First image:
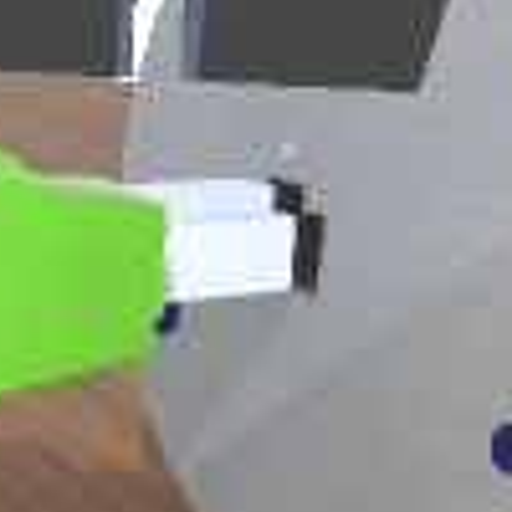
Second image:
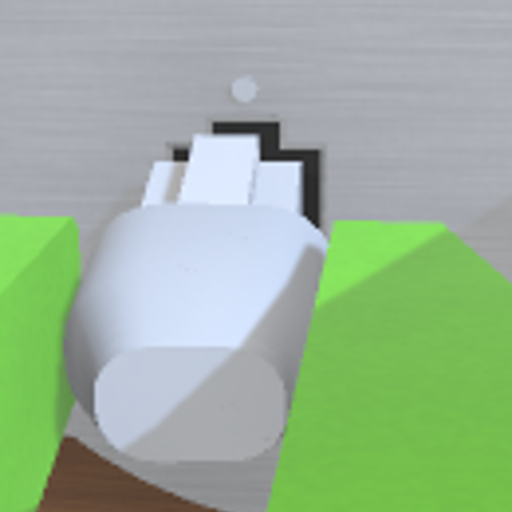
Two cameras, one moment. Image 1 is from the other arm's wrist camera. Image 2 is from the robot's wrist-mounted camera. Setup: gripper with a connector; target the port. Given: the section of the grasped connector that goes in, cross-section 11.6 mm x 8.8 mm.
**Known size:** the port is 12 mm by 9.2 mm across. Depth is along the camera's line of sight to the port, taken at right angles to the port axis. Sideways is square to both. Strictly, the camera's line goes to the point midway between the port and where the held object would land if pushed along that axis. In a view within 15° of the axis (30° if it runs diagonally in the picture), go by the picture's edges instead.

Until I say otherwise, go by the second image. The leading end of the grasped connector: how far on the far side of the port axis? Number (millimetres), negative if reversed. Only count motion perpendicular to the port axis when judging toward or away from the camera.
0
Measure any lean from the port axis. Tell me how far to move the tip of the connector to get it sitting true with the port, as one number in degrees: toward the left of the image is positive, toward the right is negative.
-3.3°
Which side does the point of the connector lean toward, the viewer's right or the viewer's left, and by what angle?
The viewer's left, 3.3°
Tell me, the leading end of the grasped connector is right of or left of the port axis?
left
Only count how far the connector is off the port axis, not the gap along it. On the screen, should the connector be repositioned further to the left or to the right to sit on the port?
It should be repositioned further to the right.
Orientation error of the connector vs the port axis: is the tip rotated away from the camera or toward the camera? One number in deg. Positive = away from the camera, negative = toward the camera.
-3.3
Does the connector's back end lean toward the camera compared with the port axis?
no
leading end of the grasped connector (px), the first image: (255, 241)
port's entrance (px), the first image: (280, 243)
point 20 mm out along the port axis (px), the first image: (93, 240)
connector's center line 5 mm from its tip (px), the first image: (210, 245)
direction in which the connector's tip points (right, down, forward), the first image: [0.82, 0.05, 0.57]
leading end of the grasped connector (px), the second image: (229, 197)
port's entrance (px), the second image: (247, 189)
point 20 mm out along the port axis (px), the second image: (218, 279)
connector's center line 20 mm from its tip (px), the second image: (208, 309)
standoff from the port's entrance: 2 mm
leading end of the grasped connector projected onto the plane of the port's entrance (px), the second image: (232, 189)
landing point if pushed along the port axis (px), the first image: (272, 241)
